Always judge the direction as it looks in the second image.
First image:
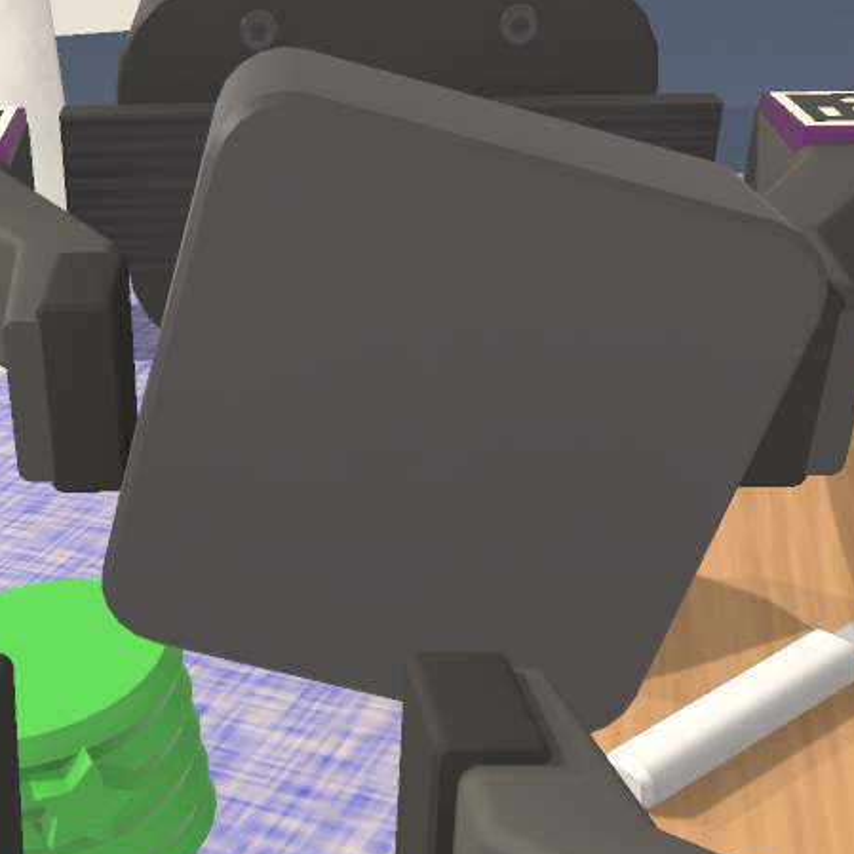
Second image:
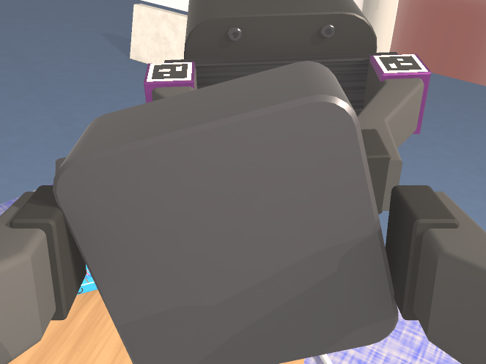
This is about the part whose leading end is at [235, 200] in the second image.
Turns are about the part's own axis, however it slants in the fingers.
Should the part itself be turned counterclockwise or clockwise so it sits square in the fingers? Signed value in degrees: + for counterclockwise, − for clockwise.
-16

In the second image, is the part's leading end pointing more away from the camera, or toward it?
away
